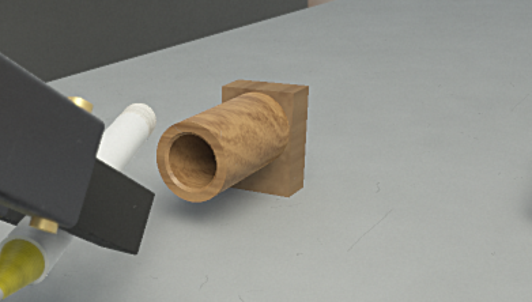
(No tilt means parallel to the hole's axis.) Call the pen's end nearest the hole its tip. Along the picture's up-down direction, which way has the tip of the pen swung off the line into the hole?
Upward
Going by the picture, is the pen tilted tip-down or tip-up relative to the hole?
tip-up
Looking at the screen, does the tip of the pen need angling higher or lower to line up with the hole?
Lower
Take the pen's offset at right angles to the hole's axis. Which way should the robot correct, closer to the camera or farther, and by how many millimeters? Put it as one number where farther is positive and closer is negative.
-3.4 mm
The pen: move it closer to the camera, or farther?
Closer
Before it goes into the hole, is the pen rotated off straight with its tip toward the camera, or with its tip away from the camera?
It's rotated with its tip away from the camera.
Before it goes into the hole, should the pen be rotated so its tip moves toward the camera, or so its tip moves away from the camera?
It should be rotated so its tip moves toward the camera.
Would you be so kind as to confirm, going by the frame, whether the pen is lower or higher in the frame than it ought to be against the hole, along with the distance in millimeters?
Higher, 18.8 mm
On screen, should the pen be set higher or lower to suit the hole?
lower
